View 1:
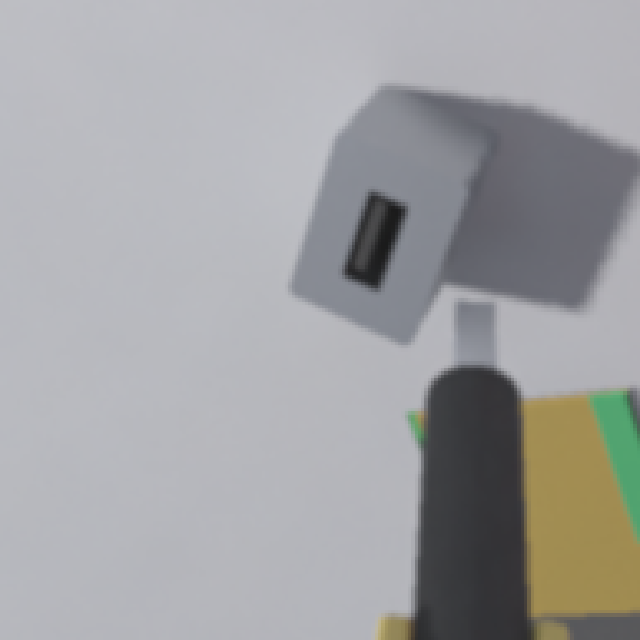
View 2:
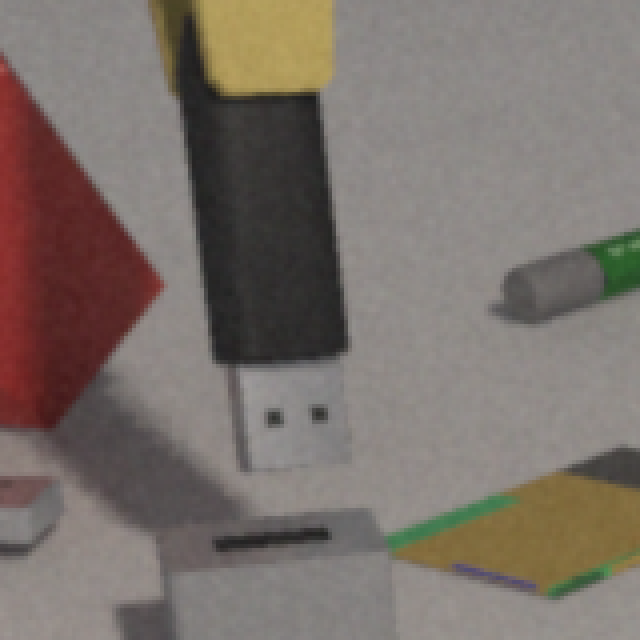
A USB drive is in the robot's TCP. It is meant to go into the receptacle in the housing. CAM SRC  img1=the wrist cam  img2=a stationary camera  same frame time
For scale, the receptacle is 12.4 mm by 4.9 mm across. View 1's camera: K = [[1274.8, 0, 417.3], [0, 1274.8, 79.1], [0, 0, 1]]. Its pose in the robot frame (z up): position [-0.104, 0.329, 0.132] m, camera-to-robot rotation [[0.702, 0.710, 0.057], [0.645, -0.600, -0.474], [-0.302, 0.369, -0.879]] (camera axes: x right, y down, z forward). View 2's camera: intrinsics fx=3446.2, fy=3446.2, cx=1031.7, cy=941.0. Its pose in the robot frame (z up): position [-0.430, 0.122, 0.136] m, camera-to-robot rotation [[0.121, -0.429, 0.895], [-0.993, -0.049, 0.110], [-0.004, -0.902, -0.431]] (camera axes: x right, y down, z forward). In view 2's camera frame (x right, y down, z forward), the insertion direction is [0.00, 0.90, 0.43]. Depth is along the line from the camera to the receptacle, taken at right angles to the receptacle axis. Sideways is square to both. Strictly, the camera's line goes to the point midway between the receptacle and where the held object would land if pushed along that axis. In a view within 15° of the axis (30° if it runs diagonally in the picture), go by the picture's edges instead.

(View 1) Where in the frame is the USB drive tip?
(473, 343)
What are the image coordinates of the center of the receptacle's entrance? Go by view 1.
(374, 242)
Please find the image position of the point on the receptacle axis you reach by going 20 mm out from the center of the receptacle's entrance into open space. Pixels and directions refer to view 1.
(307, 339)
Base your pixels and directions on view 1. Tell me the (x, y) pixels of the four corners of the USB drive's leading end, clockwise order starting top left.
(454, 298), (496, 300), (491, 386), (451, 384)
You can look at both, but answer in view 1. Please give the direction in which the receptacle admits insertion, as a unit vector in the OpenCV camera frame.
[0.30, -0.37, 0.88]
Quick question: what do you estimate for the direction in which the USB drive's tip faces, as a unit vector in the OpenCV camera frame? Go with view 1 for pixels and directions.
[0.05, -0.46, 0.89]
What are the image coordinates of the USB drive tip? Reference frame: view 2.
(295, 467)
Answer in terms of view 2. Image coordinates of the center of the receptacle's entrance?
(271, 539)
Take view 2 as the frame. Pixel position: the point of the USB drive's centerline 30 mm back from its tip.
(262, 195)
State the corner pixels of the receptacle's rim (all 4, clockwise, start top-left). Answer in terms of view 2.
(210, 538), (326, 526), (332, 540), (216, 552)
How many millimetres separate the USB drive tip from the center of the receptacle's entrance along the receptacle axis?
3.1 mm
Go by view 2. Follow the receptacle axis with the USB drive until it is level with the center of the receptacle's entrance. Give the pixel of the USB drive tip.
(298, 494)
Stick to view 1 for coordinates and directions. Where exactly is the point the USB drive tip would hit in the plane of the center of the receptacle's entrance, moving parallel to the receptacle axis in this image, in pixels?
(480, 328)
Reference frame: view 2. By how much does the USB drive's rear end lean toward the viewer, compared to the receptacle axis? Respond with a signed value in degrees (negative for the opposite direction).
-16
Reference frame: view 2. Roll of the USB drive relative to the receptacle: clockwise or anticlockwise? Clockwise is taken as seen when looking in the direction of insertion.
anticlockwise
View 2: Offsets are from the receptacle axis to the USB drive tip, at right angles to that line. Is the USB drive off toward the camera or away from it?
away
